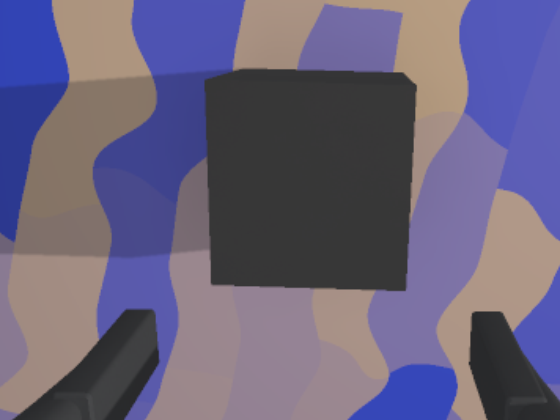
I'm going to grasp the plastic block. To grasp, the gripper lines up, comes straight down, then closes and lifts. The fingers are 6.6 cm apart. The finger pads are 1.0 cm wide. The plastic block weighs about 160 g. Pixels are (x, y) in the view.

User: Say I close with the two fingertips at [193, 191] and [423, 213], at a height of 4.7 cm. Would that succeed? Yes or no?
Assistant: Yes
